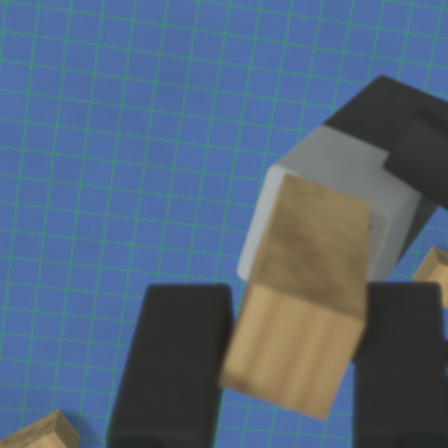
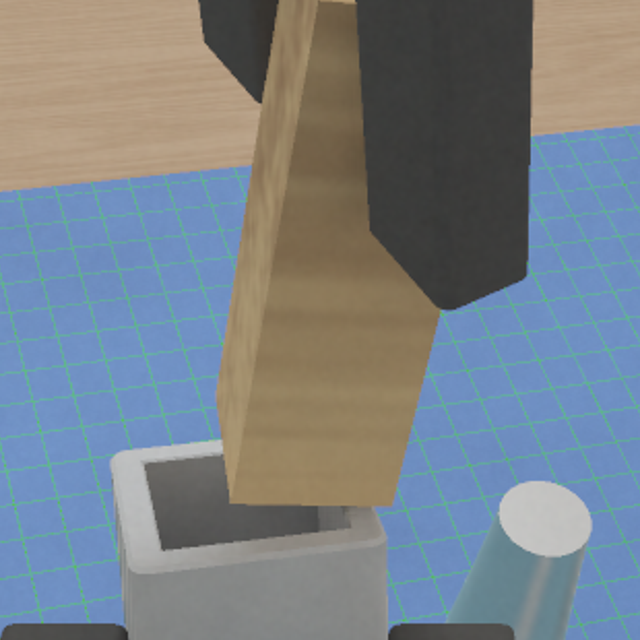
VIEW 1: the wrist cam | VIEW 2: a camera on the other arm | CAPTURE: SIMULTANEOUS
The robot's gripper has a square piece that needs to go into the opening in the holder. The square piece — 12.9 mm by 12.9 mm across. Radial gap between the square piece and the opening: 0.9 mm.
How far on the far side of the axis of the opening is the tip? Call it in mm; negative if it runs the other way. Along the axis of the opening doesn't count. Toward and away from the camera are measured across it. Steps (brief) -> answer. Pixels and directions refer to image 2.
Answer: Image 2: tip at (301, 450), opening at (242, 493)
Image 1: tip at (312, 226), opening at (311, 247)
Let g be the gap along the axis, d the offset away from image 2's camera, and s the offset to the right in image 2
s ≈ 4.9 mm
In image 2 it looks 3.2 mm out along the axis: 0.87 g + 0.49 d - 0.01 s = 3.2
In image 1 it looks -2.0 mm across the axis (right is positive): -0.97 d - 0.23 s = -2.0
Solving: g = 3.2 mm, d = 0.9 mm
So: 0.9
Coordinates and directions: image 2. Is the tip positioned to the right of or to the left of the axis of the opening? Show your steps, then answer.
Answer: Tip at (301, 450), opening at (242, 493)
Gap along the axis ≈ 3.2 mm
Pushed straight in, it lands at (303, 485)
Its miss has a component of 60.4 px to the right
Scale that way ≈ 12.3 px/mm
Offset = 60.4 / 12.3 = 4.9 mm
So: Right
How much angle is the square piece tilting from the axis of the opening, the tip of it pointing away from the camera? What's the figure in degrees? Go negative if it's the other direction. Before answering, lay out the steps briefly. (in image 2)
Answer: If it were straight, the square piece would be seen about 62° from end-on
It's seen about 49° from end-on
Its back end leans 62 - 49 = 13° nearer to the camera, so its tip points further from the camera
So: 13
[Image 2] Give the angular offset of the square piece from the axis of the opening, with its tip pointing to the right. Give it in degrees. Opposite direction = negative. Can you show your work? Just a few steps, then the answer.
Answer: Tip at (301, 450)
20 mm back along its center line: (342, 250)
If it were straight, that would be at (293, 218)
The difference has a component of 45.9 px to the right
At about 13.28 px/mm, that's 45.9 / 13.28 = 3.5 mm
Its back end leans asin(3.5 / 20) = 10° that way, so its tip points to the left
So: -10
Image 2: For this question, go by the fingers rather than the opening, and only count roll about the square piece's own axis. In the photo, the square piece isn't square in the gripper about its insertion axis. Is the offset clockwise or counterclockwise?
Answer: Clockwise
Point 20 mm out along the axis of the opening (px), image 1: (260, 303)
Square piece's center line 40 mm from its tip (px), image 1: (293, 340)
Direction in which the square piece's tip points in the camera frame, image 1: [-0.02, -0.24, 0.97]
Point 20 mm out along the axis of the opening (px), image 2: (230, 264)
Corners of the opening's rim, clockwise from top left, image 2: (143, 461), (315, 442), (349, 527), (161, 549)
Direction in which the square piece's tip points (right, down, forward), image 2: [-0.18, 0.76, 0.62]
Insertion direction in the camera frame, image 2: [0.01, 0.90, 0.44]
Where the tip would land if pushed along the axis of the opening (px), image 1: (319, 218)
